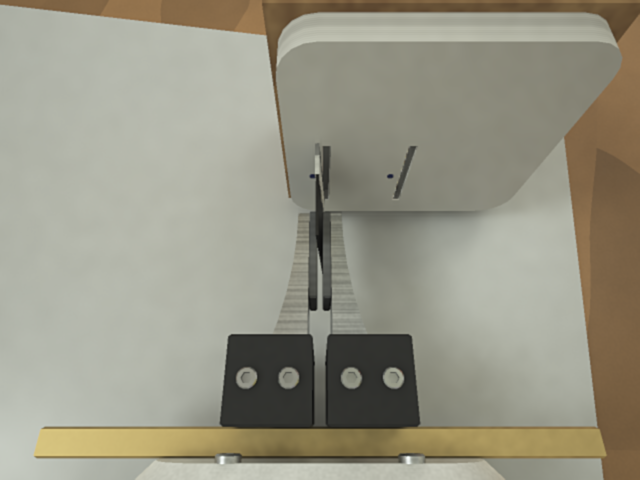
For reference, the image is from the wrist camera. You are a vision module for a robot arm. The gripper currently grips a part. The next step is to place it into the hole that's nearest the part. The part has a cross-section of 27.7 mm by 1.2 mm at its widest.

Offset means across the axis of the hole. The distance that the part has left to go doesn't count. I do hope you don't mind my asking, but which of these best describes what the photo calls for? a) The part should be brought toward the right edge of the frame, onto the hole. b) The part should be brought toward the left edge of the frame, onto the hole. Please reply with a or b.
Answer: a
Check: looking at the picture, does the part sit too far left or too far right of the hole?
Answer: Too far left
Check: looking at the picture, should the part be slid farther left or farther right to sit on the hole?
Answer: Farther right
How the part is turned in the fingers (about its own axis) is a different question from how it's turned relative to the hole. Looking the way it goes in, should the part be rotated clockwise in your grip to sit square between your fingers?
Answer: Yes
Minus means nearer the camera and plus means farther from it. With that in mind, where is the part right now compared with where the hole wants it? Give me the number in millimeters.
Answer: -2 mm
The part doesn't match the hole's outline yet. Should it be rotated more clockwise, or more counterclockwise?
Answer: It should be rotated more clockwise.
